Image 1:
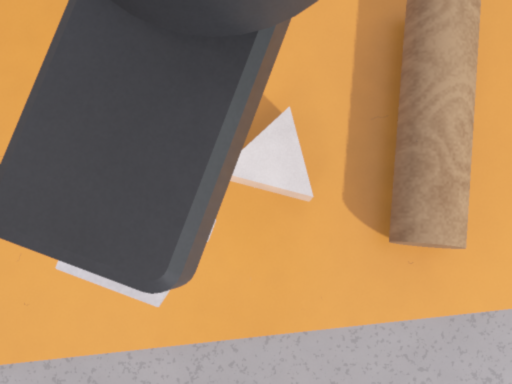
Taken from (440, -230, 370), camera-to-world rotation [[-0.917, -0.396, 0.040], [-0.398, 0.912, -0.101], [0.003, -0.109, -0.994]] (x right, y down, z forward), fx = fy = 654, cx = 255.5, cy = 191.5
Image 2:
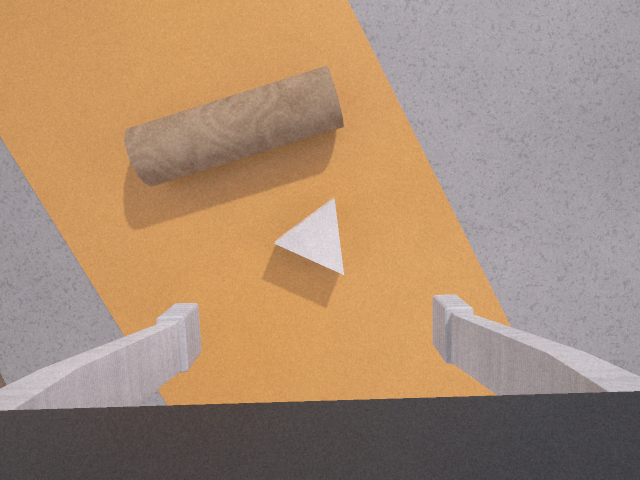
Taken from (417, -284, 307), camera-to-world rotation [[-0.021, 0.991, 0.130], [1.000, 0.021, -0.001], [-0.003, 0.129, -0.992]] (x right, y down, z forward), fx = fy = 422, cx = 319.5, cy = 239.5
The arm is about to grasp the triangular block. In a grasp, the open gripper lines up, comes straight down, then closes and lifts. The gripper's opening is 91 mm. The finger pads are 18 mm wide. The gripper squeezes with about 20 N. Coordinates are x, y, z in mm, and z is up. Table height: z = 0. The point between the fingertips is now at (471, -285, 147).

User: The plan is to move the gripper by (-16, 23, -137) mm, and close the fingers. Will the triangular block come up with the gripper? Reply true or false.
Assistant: false

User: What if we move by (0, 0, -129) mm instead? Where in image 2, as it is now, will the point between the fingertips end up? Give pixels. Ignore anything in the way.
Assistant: (318, 263)

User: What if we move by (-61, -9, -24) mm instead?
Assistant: (298, 167)

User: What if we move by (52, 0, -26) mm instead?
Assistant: (314, 413)

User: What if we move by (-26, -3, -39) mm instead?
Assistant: (312, 243)
